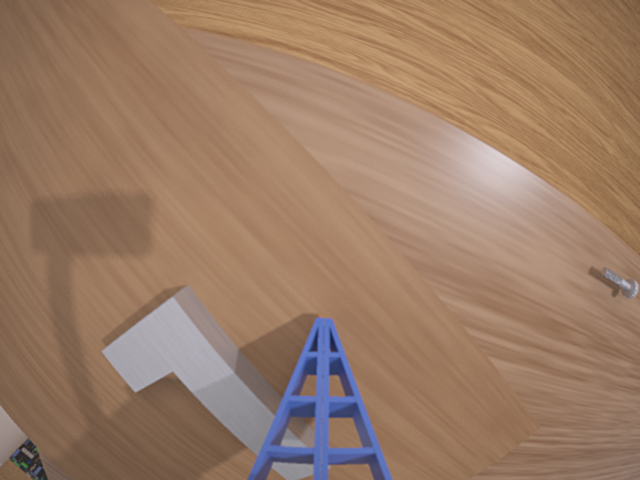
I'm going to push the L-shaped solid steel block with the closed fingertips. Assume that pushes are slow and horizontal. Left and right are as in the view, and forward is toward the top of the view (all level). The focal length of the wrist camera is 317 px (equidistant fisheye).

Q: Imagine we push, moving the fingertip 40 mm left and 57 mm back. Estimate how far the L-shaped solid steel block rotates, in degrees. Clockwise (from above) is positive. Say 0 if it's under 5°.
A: 31
